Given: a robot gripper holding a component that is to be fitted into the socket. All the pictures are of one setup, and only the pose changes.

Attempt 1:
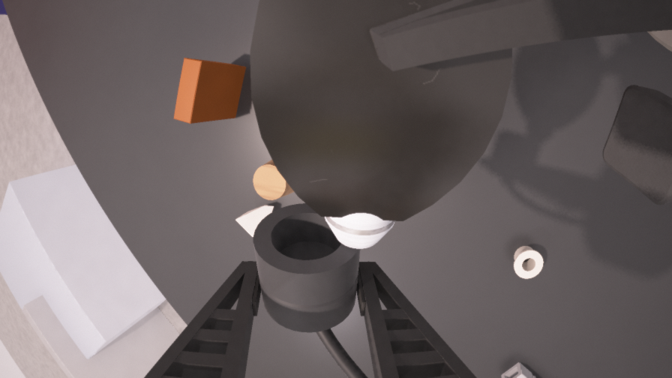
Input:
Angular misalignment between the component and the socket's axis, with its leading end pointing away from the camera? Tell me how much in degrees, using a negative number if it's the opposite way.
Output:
0

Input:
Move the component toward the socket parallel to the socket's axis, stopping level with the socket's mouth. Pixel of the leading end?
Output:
[357, 234]

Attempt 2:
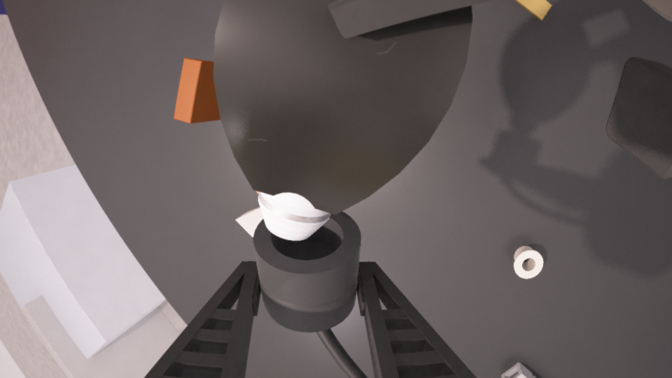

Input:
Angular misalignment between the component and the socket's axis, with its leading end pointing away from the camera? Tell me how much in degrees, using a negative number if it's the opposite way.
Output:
-8

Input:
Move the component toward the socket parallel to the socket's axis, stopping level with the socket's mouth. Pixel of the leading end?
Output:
[289, 240]
